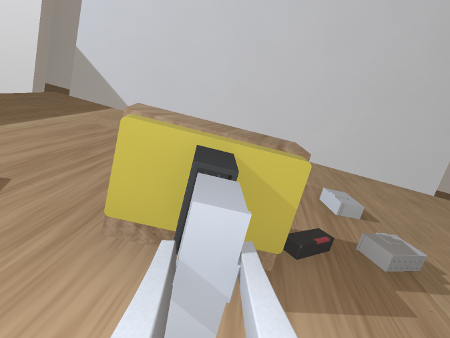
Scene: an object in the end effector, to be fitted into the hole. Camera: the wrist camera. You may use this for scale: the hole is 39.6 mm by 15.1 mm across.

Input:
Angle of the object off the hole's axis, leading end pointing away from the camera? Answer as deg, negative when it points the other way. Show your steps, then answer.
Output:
If it were straight, the object would be seen about 29° from end-on
It's seen about 26° from end-on
Its back end leans 29 - 26 = 3° toward the camera, so its leading end points away from the camera
So: 3

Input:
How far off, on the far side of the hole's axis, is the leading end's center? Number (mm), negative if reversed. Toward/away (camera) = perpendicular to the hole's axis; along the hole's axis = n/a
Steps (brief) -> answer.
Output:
Leading end at (205, 228), hole at (203, 213)
Gap along the axis ≈ 22.7 mm
Pushed straight in, it lands at (206, 202)
Its miss has a component of 11.7 px toward the camera
Scale that way ≈ 2.15 px/mm
Offset = 11.7 / 2.15 = 5.4 mm
So: -5.4

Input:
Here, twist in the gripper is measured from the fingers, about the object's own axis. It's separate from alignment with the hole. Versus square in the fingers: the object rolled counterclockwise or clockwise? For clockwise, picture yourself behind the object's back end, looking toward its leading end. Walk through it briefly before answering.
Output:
Across its leading end, its midline runs from (185, 224) to (225, 233)
Square in the fingers, that would run from (184, 228) to (225, 228)
So it's rolled about 13° clockwise
So: Clockwise

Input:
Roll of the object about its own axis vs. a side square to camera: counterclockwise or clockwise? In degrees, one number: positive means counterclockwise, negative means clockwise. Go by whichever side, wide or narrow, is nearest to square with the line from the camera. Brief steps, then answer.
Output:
Across its leading end, its midline runs from (185, 224) to (225, 233)
Square to the camera, that would run from (184, 227) to (225, 229)
So it's rolled about 12° clockwise
So: -12

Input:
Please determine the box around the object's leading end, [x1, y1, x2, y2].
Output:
[173, 172, 239, 280]

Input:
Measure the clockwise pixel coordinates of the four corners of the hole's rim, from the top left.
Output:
(197, 167), (232, 175), (209, 257), (176, 249)

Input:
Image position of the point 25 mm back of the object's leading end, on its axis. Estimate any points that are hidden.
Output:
(203, 271)

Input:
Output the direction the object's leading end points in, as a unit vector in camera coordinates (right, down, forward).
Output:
[-0.01, -0.21, 0.98]

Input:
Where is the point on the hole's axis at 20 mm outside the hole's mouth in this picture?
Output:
(202, 238)

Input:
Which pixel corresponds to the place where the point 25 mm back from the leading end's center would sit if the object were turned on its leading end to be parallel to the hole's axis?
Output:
(203, 273)
